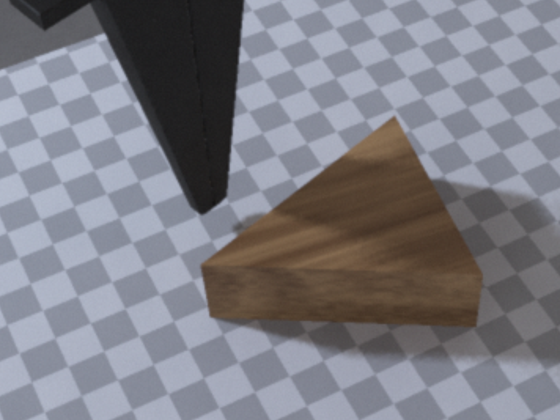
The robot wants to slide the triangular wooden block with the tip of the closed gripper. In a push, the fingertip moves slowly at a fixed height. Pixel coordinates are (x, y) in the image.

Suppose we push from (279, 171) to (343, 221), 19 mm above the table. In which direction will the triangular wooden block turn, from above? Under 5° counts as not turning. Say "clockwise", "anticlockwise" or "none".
none
